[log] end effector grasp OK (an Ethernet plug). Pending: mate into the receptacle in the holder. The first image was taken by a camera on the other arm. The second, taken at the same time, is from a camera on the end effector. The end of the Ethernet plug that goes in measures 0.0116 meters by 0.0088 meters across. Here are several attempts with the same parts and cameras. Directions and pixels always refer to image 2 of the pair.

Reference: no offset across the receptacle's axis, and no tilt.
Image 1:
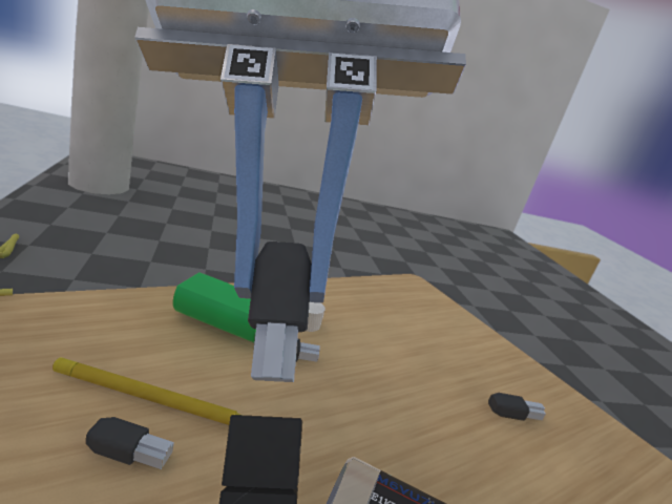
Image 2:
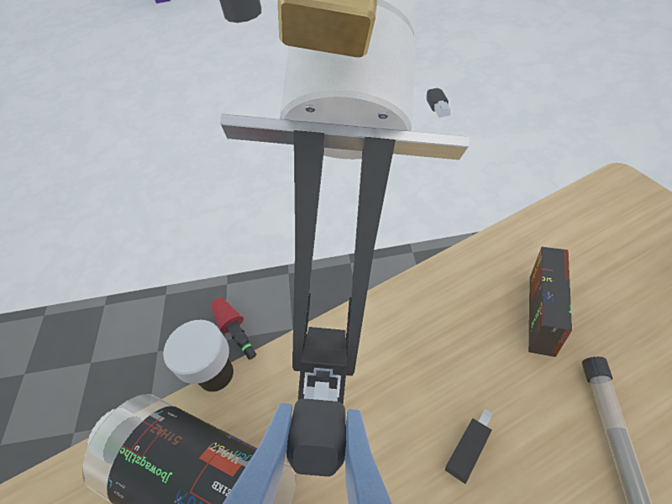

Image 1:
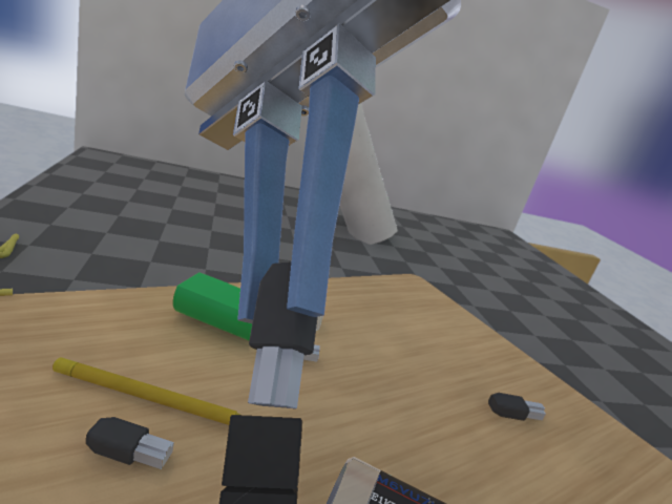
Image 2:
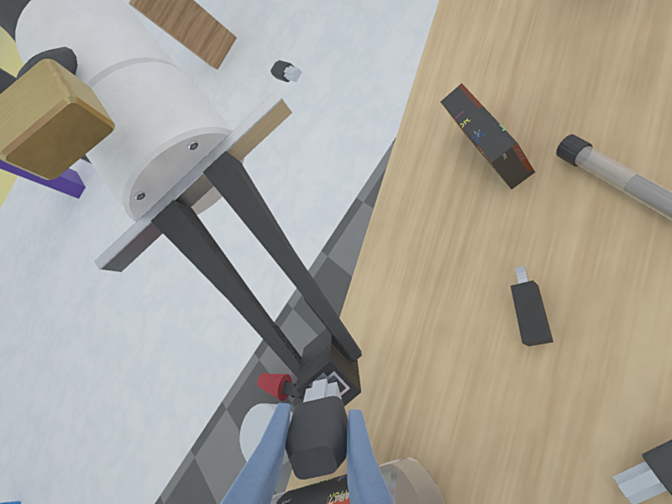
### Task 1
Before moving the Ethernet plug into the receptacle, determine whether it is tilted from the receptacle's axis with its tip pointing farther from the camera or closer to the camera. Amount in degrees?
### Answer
closer, 2°
